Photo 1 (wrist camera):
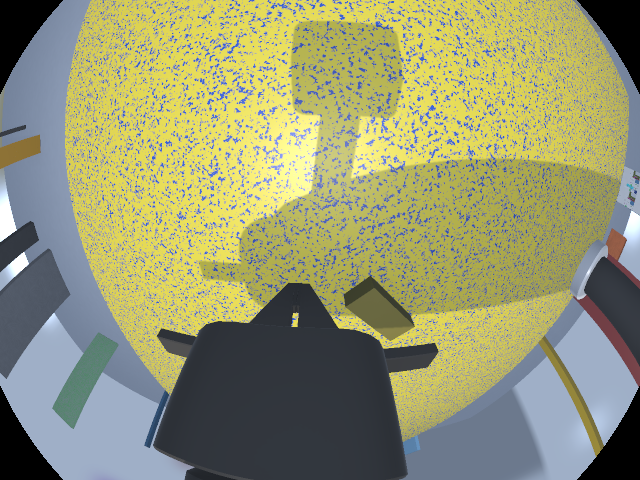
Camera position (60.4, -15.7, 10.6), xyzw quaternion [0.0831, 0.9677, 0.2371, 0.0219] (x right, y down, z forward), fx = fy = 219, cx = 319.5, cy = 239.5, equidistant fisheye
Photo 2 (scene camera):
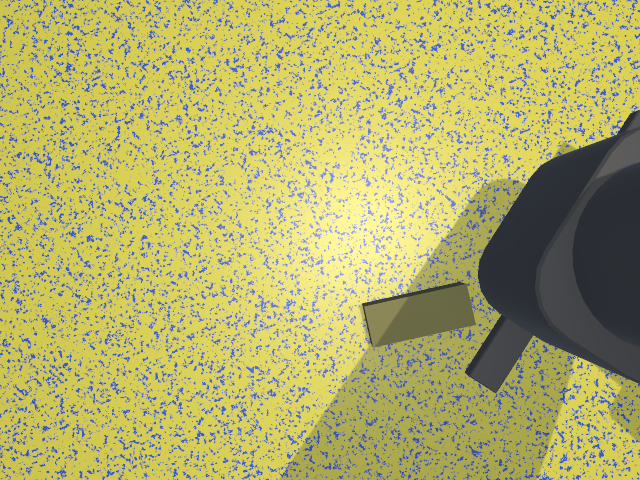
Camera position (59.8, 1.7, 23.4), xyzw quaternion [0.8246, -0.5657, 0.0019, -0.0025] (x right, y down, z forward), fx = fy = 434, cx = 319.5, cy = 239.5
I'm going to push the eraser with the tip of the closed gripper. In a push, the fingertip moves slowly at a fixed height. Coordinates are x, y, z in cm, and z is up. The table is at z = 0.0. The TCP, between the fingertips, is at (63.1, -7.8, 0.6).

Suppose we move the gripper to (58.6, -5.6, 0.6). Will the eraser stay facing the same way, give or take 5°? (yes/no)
no

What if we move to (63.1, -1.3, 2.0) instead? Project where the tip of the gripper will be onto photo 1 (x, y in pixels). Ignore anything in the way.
(318, 361)

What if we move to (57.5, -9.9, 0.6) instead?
(392, 239)

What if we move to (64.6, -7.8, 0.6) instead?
(275, 288)

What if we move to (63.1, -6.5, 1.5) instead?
(302, 311)
